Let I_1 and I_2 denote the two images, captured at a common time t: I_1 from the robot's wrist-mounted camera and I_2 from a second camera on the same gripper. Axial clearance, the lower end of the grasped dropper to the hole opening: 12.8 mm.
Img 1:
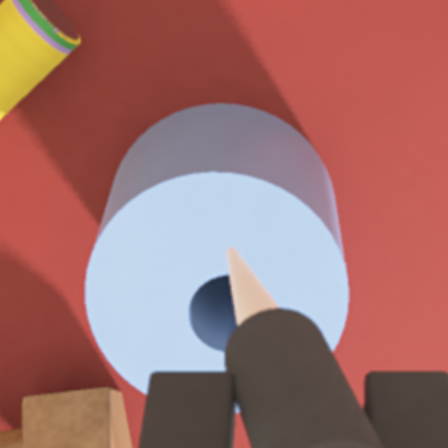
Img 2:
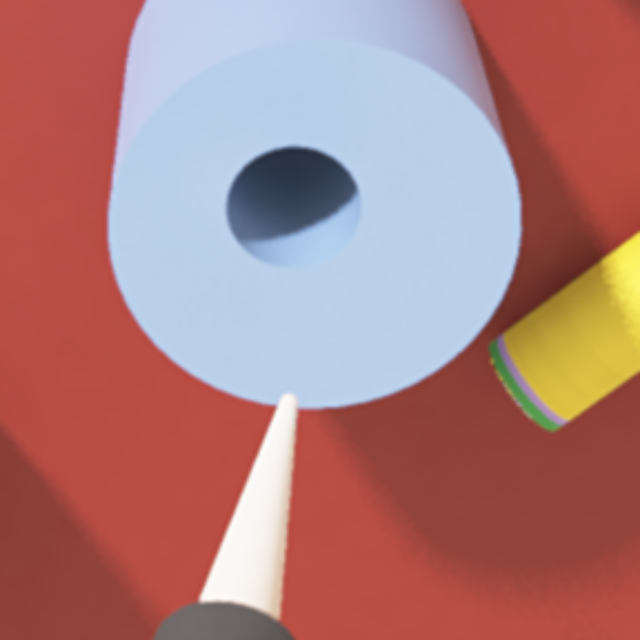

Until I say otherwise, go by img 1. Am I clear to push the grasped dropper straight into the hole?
No. Tilt the grasped dropper's tail end 8.9° left and 2.5° away from the camera, pivoting on its tip. Shift the grasped dropper 16.2 mm away from the camera. Then slide it straight in.
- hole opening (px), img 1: (231, 314)
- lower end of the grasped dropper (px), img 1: (231, 251)
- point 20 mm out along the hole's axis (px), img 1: (228, 366)
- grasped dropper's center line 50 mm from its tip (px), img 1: (288, 385)
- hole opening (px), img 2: (293, 208)
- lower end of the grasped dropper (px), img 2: (289, 401)
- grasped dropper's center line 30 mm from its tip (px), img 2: (246, 580)
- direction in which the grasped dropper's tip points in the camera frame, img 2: [0.16, -0.52, 0.84]
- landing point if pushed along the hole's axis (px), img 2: (286, 340)
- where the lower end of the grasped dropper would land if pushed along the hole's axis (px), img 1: (232, 223)

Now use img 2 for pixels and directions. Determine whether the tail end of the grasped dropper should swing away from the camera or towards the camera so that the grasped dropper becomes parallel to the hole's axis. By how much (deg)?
towards, 1.4°

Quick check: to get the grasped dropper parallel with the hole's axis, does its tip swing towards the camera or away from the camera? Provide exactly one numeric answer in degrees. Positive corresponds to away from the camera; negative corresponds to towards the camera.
1.4

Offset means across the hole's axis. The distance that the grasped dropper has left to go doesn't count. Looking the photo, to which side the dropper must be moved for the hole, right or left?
Right

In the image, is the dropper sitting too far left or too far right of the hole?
Left
